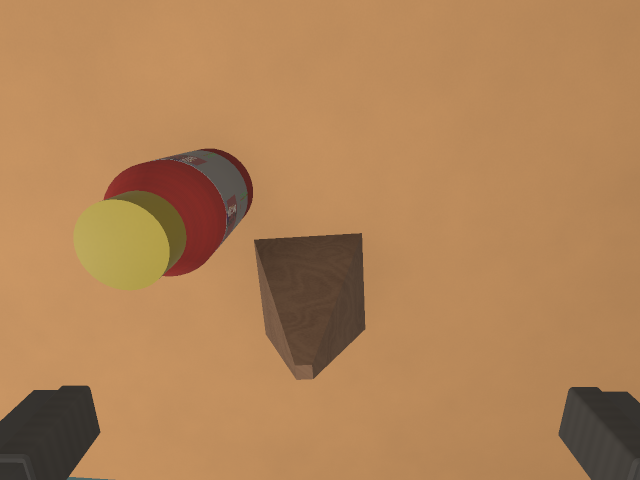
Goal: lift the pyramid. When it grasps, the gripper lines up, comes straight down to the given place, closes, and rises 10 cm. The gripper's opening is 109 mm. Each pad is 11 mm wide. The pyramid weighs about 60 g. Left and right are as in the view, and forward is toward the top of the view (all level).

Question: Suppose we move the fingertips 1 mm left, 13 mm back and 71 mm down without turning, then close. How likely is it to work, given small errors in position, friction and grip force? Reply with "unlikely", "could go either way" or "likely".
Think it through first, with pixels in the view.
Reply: Open fingertips: [196, 311] and [452, 311]
Their height above the table: 53 mm
Way in: clear.
The fingers overlap it by 14 mm from their tips.
Width at the pads: 22 mm
Once gripped, the pads press on it about 20° from head-on.
Weight: about 60 g
Center of mass: [310, 303], 9 mm horizontally from the middle of where it's gripped
The pads can hold that.
Answer: likely
